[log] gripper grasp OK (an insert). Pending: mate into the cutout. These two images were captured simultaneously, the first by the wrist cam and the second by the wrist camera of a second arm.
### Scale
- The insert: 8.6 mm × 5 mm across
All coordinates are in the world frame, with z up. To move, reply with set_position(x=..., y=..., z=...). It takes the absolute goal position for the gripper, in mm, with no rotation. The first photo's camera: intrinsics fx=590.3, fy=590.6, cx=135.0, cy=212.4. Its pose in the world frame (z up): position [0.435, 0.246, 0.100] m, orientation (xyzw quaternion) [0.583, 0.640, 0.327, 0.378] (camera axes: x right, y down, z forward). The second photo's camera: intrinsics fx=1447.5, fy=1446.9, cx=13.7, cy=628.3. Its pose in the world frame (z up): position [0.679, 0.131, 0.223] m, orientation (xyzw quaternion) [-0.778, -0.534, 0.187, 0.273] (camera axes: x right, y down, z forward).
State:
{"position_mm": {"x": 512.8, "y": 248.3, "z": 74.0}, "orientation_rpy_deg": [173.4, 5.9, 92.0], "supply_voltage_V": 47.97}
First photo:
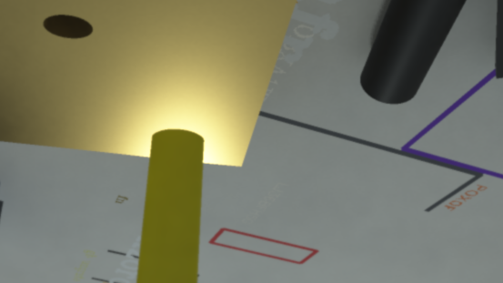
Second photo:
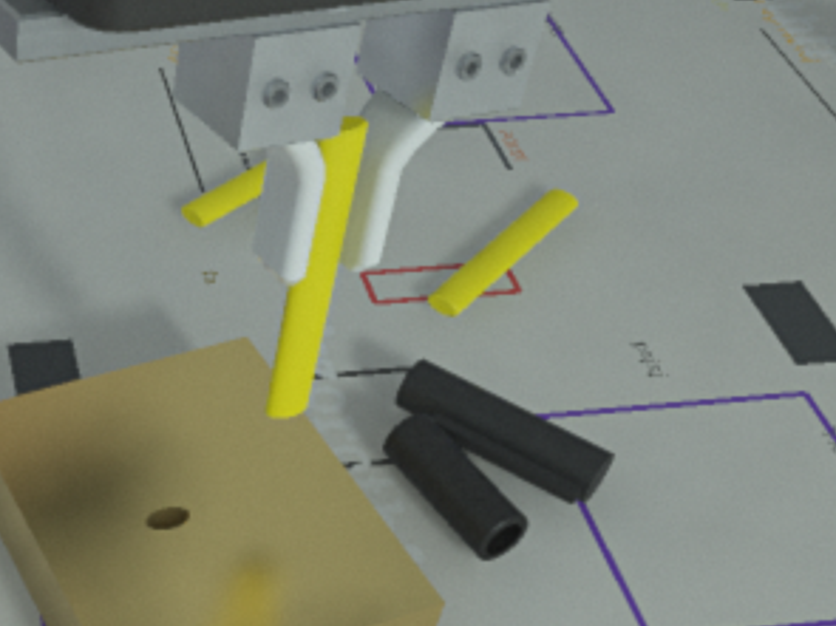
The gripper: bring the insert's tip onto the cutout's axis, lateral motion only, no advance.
set_position(x=512.1, y=226.7, z=74.0)
